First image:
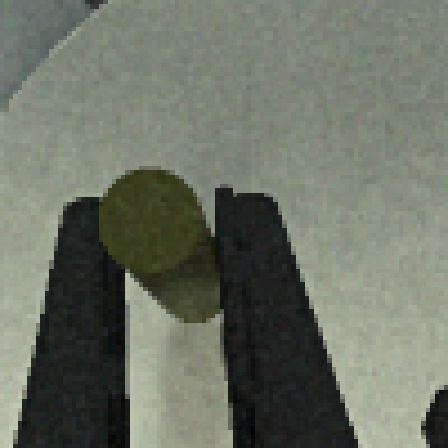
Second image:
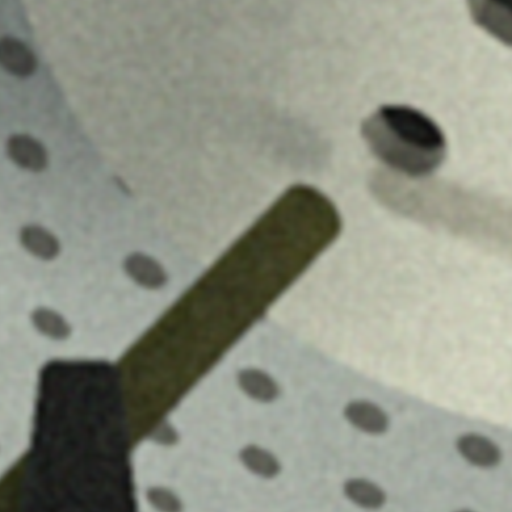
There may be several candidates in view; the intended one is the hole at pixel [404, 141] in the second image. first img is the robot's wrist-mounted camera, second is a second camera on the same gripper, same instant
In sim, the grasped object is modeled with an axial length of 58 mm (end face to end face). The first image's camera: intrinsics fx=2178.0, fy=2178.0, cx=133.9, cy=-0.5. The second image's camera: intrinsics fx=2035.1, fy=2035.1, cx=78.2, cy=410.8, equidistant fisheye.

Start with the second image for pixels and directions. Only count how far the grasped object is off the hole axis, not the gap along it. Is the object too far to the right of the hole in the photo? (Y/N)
N
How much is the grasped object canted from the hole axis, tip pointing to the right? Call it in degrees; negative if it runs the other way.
11
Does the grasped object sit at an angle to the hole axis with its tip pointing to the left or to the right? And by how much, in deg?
right, 11°
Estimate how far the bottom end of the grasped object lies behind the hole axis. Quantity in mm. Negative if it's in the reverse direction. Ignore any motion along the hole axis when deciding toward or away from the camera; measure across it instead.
7
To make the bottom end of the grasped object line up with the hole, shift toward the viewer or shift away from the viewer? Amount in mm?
toward, 7 mm
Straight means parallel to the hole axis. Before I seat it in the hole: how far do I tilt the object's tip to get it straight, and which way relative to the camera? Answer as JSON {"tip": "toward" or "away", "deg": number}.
{"tip": "away", "deg": 3}
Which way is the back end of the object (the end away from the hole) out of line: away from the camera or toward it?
Away from the camera
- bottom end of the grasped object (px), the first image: (194, 286)
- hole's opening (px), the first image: (263, 341)
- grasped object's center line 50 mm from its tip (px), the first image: (157, 231)
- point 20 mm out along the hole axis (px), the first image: (260, 379)
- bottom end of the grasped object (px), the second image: (312, 212)
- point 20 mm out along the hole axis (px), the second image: (322, 287)
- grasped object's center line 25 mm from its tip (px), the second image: (147, 381)
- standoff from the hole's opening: 6 mm
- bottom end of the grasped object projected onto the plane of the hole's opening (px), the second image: (338, 168)
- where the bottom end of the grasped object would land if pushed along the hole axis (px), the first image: (197, 276)
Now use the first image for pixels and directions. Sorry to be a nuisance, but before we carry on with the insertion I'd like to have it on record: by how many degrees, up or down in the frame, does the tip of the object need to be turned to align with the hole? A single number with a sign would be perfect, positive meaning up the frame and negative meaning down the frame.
+11°
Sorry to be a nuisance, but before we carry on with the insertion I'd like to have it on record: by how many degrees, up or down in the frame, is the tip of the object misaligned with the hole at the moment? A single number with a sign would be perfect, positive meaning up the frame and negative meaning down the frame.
-11°
